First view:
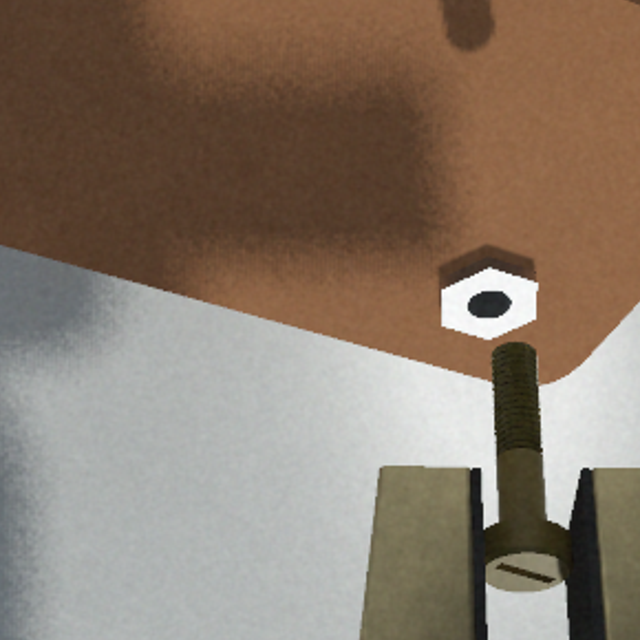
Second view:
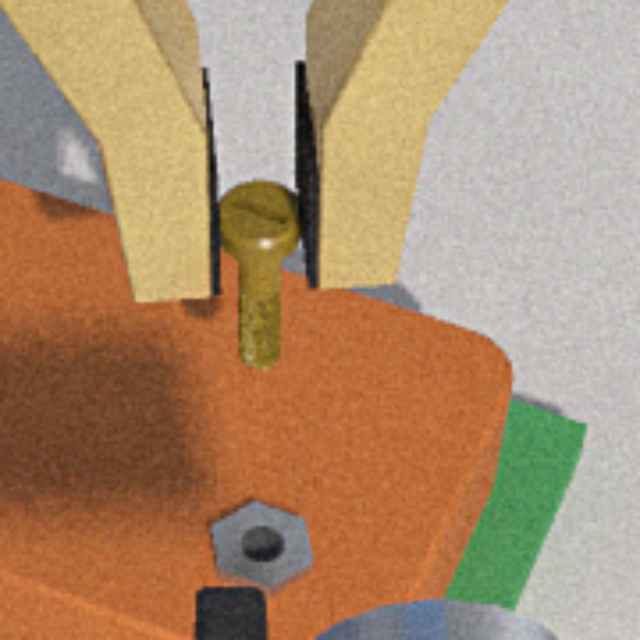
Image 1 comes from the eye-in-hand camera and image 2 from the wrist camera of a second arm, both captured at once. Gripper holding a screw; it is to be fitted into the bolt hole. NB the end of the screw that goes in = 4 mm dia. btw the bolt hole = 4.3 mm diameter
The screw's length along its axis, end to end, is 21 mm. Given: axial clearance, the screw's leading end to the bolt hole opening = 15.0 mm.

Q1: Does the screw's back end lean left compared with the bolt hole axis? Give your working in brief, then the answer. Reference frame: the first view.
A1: Leading end at (514, 353)
20 mm back along its center line: (525, 564)
If it were straight, that would be at (543, 553)
The difference has a component of 19.5 px left
At about 12.89 px/mm, that's 19.5 / 12.89 = 1.5 mm
Its back end leans asin(1.5 / 20) = 4° that way, so its leading end points right
Answer: yes

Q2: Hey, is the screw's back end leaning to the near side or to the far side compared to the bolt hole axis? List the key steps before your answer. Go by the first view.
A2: Leading end at (514, 353)
20 mm back along its center line: (525, 564)
If it were straight, that would be at (543, 553)
The difference has a component of 10.2 px to the far side
At about 6.8 px/mm, that's 10.2 / 6.8 = 1.5 mm
Its back end leans asin(1.5 / 20) = 4° that way, so its leading end points to the near side
Answer: far side

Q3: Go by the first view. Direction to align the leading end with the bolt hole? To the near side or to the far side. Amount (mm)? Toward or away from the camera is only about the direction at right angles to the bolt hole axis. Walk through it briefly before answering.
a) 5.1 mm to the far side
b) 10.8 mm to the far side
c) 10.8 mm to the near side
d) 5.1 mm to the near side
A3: The first view: leading end at (514, 353), bolt hole at (489, 304)
The second view: leading end at (260, 353), bolt hole at (262, 544)
Let g be the gap along the axis, d the offset away from the first view's camera, and s the offset to the right in the first view
s ≈ 1.6 mm
In the first view it looks 4.4 mm out along the axis: 0.76 g + 0.65 d = 4.4
In the second view it looks 17.7 mm out along the axis: 0.61 g - 0.75 d + 0.24 s = 17.7
Solving: g = 15.1 mm, d = -10.8 mm
Answer: b
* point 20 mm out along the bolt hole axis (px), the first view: (512, 475)
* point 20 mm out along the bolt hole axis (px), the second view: (274, 406)
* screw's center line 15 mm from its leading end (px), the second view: (259, 252)
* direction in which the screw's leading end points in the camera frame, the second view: [0.06, 0.56, 0.83]
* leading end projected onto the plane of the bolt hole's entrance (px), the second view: (251, 456)
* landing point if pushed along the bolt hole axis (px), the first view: (495, 226)

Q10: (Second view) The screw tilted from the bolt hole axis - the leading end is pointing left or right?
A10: right

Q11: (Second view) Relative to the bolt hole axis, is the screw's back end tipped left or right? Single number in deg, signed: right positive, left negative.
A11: -3

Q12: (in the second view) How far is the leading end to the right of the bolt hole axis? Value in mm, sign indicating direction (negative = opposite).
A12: -1.7
